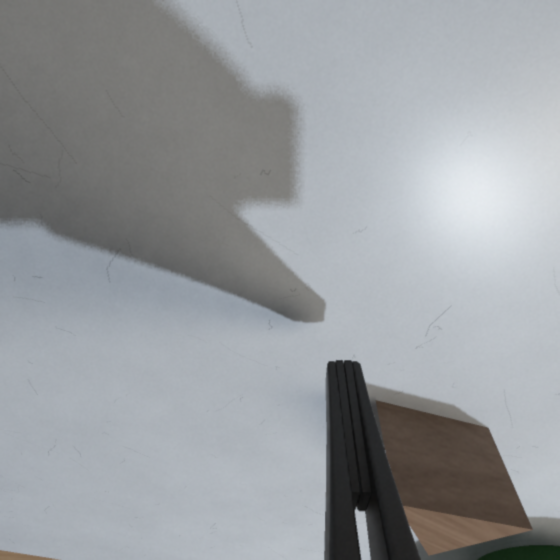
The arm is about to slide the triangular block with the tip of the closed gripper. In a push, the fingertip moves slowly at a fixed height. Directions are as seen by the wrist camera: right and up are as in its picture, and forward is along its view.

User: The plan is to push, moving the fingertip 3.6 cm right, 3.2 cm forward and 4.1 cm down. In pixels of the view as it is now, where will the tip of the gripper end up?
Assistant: [426, 461]

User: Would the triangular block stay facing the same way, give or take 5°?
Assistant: No

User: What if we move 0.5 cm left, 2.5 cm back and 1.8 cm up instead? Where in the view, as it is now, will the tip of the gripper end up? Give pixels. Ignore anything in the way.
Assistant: [339, 312]
